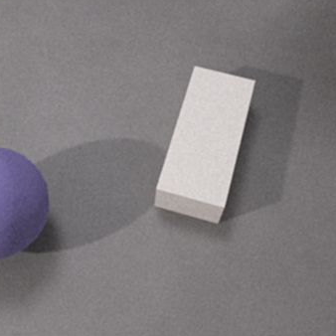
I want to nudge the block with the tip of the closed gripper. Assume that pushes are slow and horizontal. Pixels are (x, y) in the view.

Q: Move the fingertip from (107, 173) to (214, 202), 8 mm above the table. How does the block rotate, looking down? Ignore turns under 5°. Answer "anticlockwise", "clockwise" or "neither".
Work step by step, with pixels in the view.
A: In the view, it goes mostly right.
The center of mass is at (205, 141). Projected to the push's height, it's at (204, 145).
The push's line passes below the center of mass.
Pushing right, below the center of mass, turns it counterclockwise.
Answer: anticlockwise
